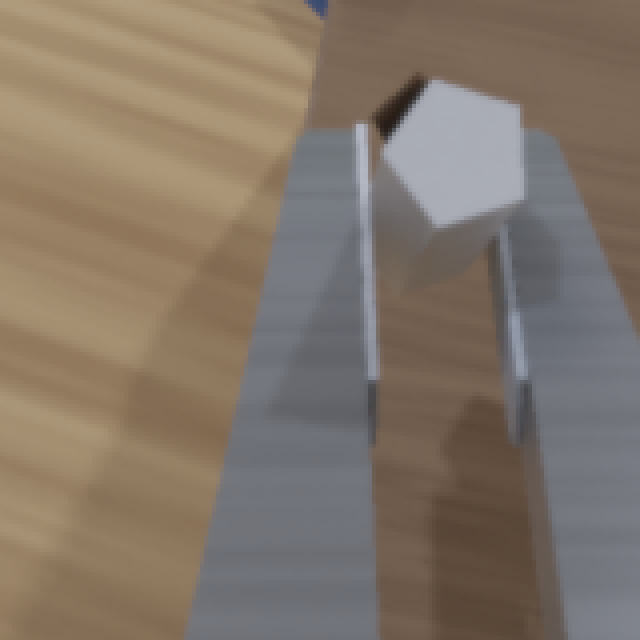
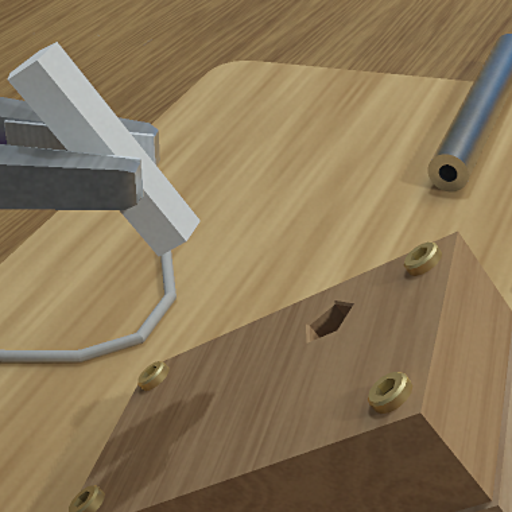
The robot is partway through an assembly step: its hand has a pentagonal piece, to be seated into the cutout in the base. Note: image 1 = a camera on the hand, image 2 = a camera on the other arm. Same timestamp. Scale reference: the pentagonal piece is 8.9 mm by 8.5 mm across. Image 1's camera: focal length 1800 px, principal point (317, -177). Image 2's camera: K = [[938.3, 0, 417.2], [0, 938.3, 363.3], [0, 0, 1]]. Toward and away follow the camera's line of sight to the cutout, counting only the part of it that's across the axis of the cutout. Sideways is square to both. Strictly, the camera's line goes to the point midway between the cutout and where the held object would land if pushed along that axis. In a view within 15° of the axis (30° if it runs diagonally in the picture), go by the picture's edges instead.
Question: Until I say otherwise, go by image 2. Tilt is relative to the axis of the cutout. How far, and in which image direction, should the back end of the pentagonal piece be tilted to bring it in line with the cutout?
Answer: 2° to the left

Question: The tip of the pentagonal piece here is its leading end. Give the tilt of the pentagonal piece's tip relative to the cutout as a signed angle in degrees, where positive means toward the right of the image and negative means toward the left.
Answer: -2°

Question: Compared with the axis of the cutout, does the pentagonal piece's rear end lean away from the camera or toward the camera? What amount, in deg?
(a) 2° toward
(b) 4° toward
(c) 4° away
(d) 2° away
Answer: a

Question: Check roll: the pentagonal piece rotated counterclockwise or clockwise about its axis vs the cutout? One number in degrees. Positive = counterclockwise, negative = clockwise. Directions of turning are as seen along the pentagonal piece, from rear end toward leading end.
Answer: 11

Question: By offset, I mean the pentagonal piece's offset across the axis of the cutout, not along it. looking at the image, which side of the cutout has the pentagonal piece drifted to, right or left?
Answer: left

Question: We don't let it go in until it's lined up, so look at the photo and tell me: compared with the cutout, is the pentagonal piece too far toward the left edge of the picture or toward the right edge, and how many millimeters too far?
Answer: Toward the left edge, 10.0 mm

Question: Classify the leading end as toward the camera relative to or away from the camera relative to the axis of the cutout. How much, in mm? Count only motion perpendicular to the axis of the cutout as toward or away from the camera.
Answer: away, 8.3 mm

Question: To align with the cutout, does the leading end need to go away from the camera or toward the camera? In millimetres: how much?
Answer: toward, 8.3 mm
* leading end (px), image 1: (413, 238)
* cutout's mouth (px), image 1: (425, 129)
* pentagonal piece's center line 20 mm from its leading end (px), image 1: (438, 191)
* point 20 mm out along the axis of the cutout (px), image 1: (445, 87)
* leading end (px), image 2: (176, 237)
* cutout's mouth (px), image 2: (327, 320)
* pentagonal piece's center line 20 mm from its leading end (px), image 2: (93, 136)
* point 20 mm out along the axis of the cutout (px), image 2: (254, 230)
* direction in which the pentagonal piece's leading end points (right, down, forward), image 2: [0.50, 0.69, 0.53]
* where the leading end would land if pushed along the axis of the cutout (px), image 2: (269, 342)
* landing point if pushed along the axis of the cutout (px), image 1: (393, 269)

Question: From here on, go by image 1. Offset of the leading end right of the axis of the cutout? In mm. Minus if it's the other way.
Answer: -3.2

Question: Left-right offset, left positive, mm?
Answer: 3.2 mm
